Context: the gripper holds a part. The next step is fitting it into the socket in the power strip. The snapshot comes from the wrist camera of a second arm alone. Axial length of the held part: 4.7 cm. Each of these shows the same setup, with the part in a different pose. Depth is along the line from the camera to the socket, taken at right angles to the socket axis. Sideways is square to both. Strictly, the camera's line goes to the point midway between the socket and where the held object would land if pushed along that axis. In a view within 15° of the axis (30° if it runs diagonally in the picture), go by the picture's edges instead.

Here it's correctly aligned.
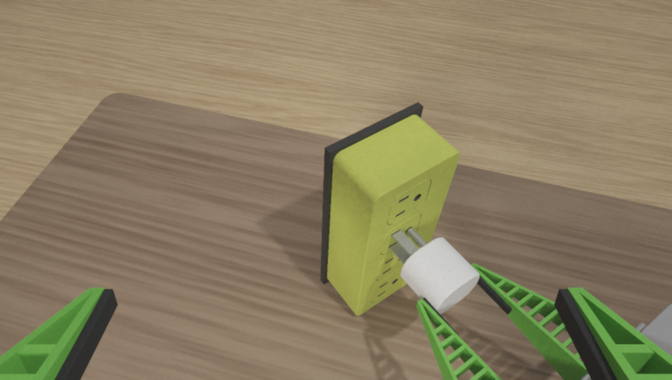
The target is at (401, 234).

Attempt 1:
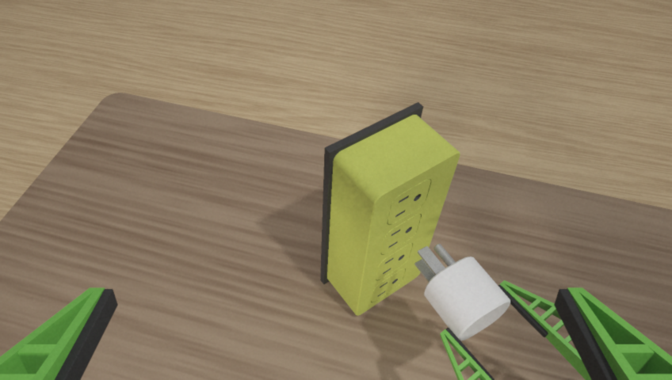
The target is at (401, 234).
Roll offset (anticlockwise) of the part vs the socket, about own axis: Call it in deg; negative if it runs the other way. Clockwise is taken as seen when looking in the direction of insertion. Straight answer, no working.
3
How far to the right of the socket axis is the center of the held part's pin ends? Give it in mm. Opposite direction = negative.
4.8
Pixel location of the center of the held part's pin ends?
(428, 250)

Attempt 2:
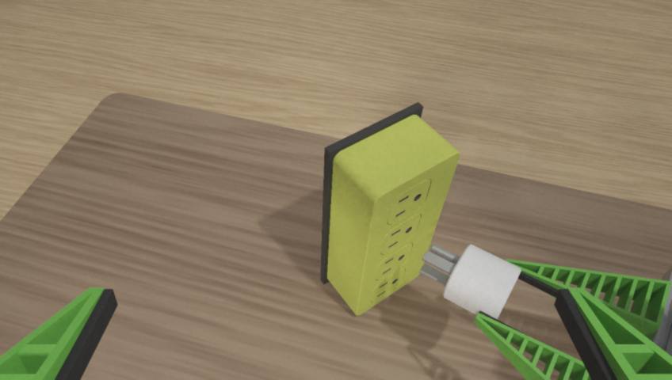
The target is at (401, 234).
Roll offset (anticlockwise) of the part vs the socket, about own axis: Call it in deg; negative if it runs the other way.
0
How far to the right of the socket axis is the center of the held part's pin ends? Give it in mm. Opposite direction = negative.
2.8
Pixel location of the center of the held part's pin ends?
(427, 255)

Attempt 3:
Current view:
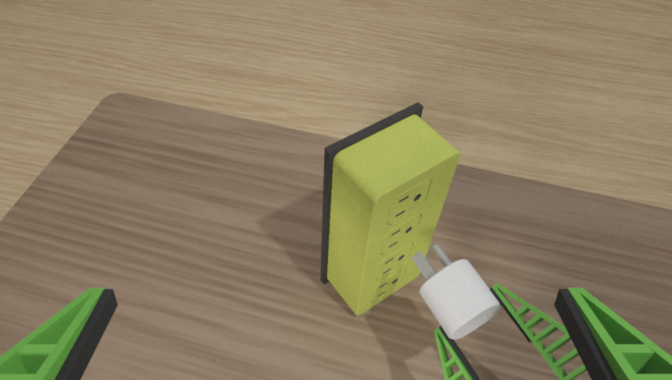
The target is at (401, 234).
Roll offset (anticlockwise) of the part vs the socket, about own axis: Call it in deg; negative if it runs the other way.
30
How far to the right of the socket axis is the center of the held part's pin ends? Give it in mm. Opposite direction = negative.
3.7
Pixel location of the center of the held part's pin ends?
(426, 251)

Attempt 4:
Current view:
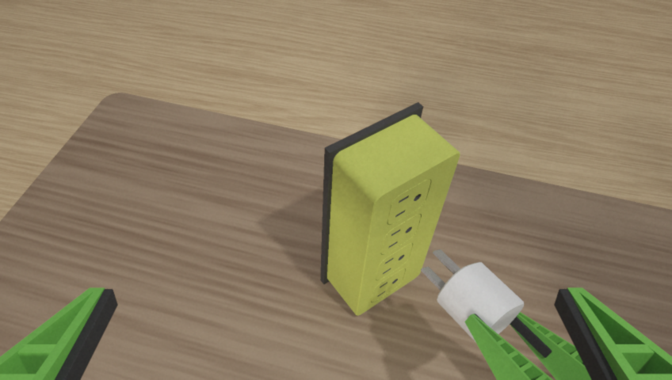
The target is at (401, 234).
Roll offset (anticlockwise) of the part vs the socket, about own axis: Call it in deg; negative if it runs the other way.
-30
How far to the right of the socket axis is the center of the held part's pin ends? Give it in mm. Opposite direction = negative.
5.0
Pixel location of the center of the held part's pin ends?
(435, 257)

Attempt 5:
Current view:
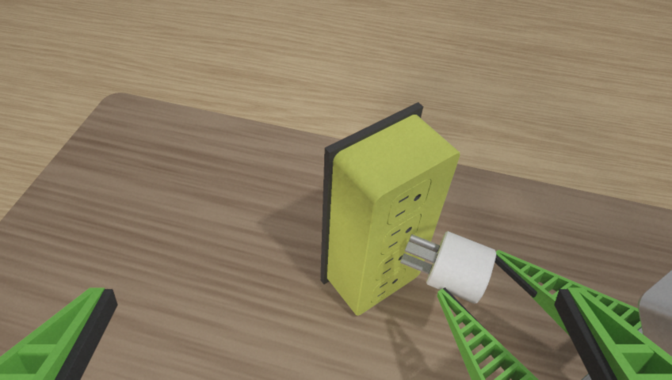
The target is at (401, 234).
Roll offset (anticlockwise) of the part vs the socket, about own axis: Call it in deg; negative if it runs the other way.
-1
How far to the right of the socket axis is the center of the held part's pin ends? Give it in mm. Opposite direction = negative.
-1.9
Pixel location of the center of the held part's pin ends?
(406, 245)

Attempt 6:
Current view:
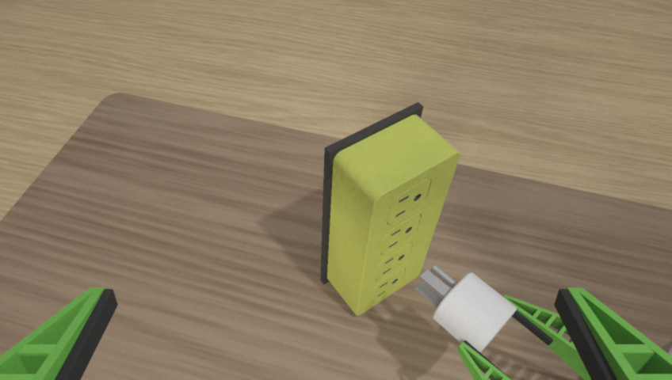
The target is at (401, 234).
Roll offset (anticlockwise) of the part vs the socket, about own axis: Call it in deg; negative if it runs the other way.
-2
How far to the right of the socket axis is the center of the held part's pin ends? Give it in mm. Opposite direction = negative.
-4.5
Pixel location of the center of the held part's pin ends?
(426, 273)
